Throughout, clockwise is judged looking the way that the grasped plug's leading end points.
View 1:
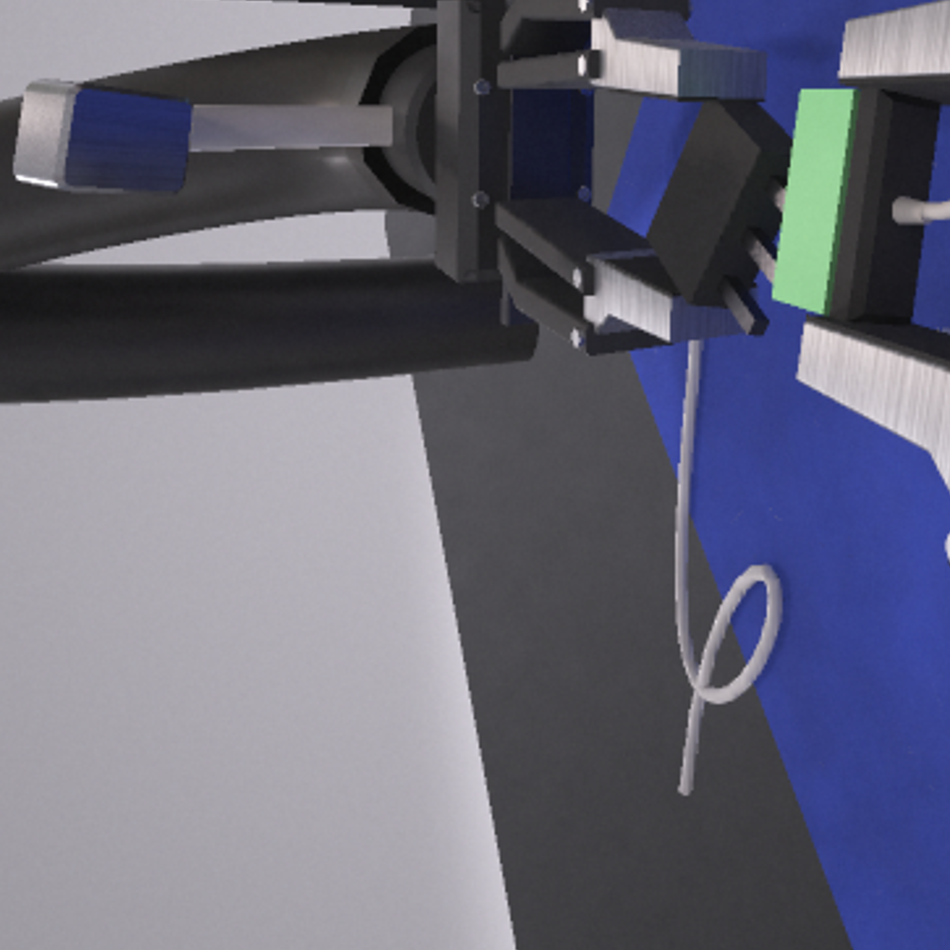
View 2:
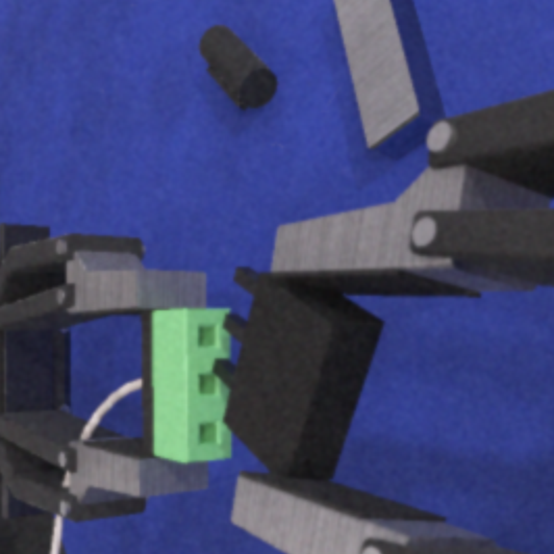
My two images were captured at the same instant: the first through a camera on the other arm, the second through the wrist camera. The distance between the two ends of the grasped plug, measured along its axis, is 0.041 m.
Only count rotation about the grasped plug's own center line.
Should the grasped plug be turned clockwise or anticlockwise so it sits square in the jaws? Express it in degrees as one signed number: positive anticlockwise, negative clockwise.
-12
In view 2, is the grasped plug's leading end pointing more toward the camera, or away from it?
away
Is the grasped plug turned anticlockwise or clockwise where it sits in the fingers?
anticlockwise
